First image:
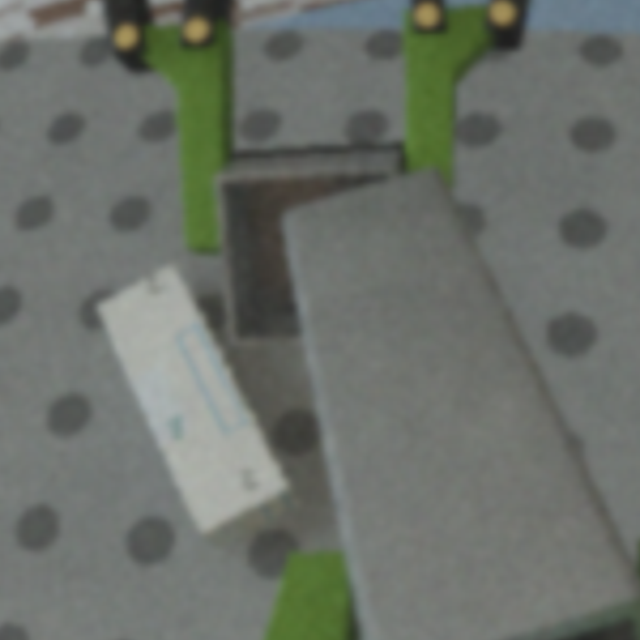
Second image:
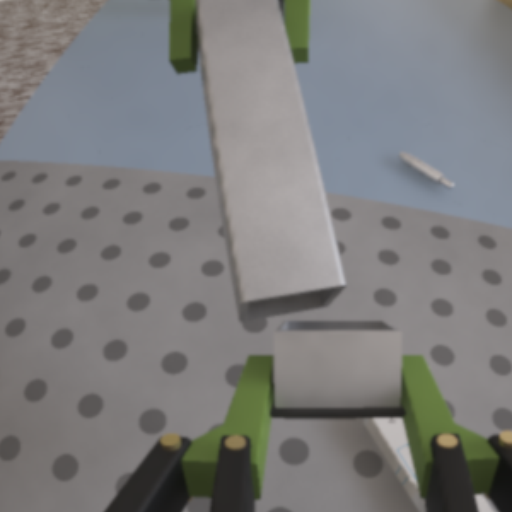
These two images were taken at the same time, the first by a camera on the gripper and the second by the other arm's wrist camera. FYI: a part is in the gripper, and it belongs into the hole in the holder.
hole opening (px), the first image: [309, 258]
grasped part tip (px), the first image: [380, 258]
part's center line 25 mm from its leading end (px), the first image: [401, 322]
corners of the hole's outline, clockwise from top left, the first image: [221, 182], [387, 173], [395, 334], [236, 340]
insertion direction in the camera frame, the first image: [0.02, -0.39, 0.92]
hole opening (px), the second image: [336, 325]
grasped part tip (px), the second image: [288, 304]
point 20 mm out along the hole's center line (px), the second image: [336, 258]
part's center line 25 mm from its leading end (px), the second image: [273, 227]
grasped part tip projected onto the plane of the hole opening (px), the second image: [289, 325]
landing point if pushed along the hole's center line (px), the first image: [382, 251]
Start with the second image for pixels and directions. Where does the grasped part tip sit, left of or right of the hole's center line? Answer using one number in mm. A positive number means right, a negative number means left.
-14.1
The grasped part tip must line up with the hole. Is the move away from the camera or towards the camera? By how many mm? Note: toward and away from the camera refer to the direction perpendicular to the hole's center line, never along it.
0.5 mm away
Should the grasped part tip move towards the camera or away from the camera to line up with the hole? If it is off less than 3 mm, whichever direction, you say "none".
none
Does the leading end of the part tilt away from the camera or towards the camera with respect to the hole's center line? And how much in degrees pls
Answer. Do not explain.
13.4 degrees towards
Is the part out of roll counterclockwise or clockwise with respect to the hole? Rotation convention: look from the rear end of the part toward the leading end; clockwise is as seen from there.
counterclockwise
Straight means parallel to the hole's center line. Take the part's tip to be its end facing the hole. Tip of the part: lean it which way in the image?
Left
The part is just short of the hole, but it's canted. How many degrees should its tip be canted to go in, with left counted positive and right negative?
+11.6°
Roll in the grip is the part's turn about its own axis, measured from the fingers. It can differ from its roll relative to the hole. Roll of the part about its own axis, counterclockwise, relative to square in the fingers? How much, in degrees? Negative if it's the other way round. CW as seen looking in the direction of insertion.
10.7
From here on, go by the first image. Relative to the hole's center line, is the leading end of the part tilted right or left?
left
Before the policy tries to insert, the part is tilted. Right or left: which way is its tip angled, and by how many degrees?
Left, 12.3 degrees
